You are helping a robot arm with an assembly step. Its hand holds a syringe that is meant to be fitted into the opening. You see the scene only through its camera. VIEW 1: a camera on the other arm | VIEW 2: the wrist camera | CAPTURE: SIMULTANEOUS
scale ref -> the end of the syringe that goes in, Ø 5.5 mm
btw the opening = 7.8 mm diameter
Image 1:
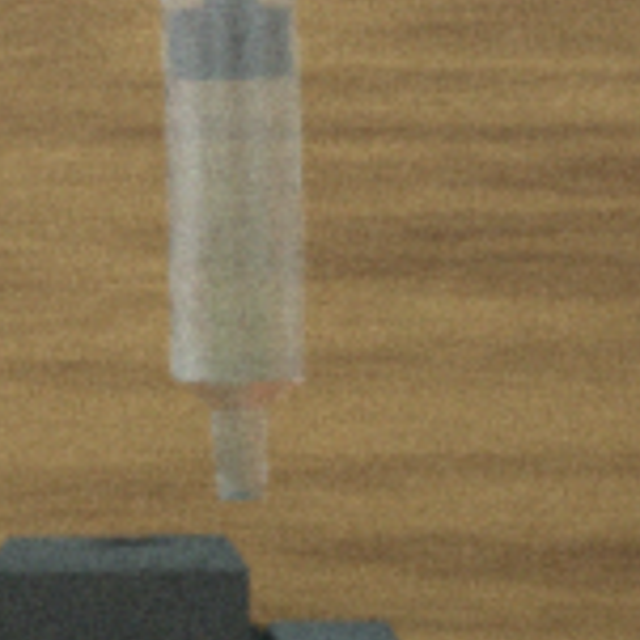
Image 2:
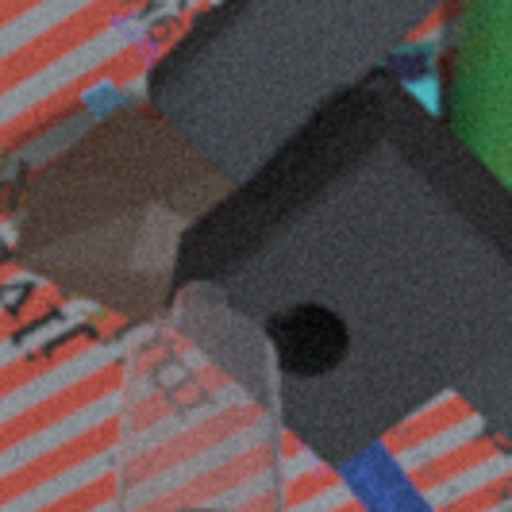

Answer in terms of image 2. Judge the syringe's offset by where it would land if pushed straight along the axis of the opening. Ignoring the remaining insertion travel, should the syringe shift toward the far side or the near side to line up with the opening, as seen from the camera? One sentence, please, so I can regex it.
It should shift toward the far side.

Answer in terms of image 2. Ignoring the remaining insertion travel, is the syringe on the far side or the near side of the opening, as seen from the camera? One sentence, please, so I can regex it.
It is on the near side.

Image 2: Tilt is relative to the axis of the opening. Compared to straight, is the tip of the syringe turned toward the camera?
No

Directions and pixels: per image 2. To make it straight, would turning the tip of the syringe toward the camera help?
Yes

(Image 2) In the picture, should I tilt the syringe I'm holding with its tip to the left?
No

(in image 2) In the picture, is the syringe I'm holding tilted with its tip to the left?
Yes

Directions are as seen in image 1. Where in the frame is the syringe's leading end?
(241,496)

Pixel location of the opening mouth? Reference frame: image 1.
(131,542)

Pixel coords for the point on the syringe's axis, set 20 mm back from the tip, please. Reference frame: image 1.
(237,282)

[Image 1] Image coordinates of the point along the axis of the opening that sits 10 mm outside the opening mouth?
(130,433)

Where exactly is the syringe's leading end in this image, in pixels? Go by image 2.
(200,303)

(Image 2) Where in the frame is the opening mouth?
(305,339)

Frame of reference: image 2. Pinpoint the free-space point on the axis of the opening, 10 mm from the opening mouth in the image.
(300,403)

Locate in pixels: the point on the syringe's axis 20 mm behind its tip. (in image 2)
(200,427)

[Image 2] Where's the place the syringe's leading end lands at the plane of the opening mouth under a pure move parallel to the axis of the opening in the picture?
(204,279)

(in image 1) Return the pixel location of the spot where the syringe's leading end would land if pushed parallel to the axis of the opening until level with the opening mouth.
(241,539)
